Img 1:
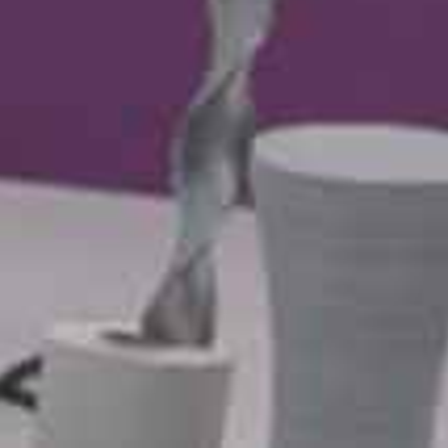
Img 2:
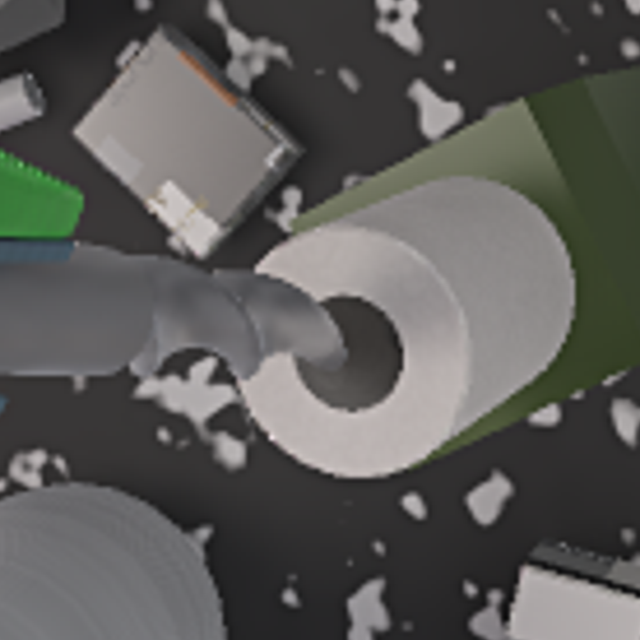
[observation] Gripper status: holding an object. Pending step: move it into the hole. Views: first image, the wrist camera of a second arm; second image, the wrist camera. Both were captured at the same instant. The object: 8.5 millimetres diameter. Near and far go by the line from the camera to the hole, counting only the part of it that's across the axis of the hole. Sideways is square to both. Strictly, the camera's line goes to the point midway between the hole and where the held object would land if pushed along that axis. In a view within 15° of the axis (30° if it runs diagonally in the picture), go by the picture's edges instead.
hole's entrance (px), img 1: (141, 340)
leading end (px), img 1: (175, 339)
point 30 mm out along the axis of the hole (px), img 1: (177, 76)
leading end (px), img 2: (306, 332)
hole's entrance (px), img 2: (347, 353)
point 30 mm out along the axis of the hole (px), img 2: (198, 435)
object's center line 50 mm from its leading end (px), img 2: (69, 309)
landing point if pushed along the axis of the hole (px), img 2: (309, 330)
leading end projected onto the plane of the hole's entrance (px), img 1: (174, 344)
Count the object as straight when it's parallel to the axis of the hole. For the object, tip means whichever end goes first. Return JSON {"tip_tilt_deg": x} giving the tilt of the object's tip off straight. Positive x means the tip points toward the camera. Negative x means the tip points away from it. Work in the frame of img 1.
{"tip_tilt_deg": -13.0}
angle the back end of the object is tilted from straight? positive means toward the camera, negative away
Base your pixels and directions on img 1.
+13.0°
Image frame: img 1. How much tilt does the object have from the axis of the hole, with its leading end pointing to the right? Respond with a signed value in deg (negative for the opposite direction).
-2.8
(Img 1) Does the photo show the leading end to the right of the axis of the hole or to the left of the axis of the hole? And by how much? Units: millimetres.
right, 3.8 mm
